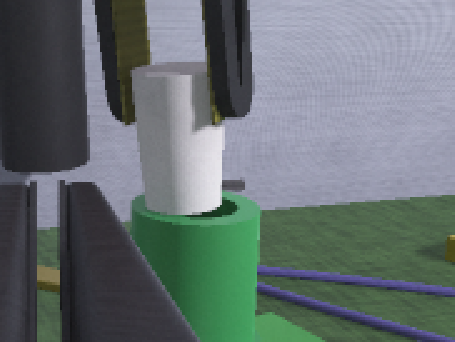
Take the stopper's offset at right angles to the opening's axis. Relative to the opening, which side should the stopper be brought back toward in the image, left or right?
Right
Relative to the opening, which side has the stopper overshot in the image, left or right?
Left
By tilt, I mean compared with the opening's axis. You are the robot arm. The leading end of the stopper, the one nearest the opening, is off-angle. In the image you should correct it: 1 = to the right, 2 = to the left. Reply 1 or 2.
2
